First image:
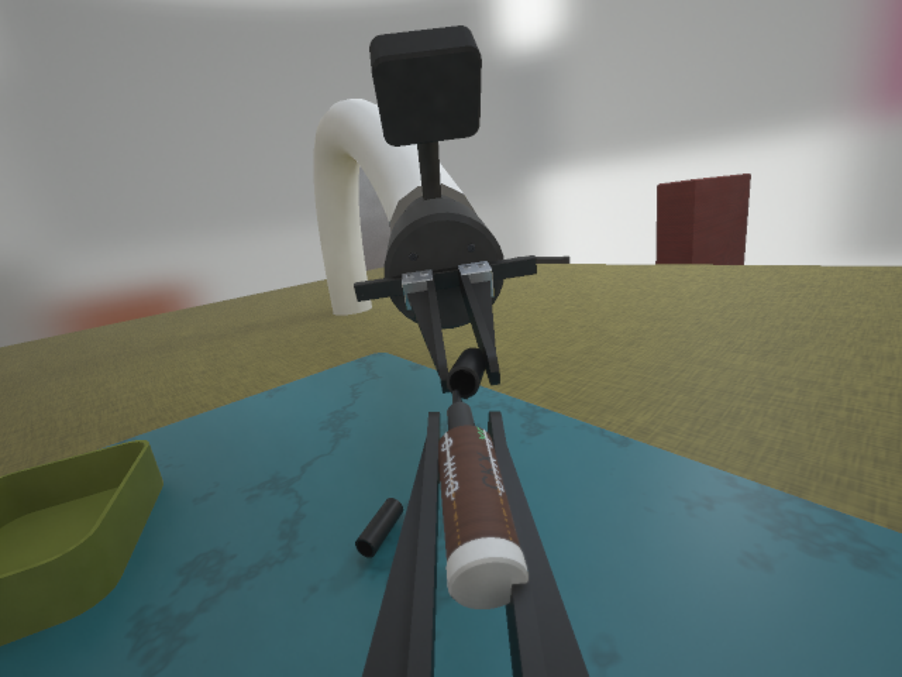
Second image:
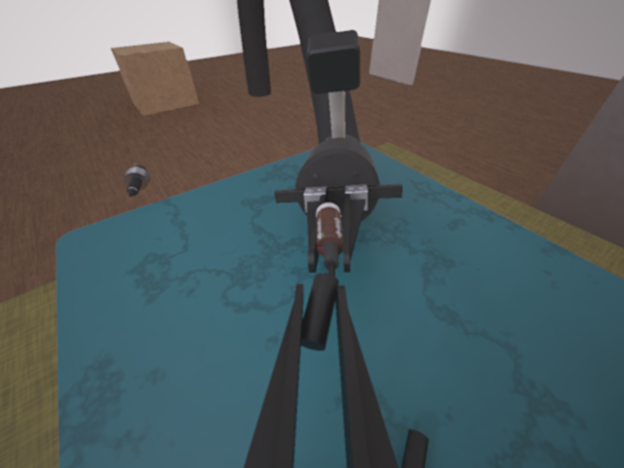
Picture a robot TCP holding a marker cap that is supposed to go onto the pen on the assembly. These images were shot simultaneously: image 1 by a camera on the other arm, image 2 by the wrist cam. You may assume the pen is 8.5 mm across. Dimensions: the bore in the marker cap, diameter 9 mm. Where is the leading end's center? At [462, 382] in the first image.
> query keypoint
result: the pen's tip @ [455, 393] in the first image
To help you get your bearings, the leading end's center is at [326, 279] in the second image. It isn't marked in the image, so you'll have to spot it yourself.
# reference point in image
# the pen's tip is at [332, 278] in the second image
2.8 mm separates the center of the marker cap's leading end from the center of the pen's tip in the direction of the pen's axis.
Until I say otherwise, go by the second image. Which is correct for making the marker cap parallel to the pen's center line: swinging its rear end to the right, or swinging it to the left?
right

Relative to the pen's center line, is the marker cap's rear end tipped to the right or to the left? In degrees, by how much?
14 deg left

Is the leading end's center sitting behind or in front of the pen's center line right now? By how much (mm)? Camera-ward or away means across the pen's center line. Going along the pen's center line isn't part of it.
2.1 mm in front

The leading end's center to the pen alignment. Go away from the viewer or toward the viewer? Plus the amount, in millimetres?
2.1 mm away

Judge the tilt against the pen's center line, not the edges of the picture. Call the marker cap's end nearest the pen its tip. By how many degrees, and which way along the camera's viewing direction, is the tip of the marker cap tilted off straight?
18° toward the camera
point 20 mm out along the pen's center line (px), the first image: [450, 362]
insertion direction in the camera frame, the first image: [0.08, 0.43, -0.90]
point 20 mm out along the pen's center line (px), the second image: [334, 312]
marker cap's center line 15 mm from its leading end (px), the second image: [319, 309]
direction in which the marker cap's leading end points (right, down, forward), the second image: [0.25, -0.75, 0.62]
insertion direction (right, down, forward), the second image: [0.02, -0.52, 0.85]
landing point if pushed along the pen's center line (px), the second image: [326, 275]
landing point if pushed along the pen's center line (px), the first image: [463, 387]
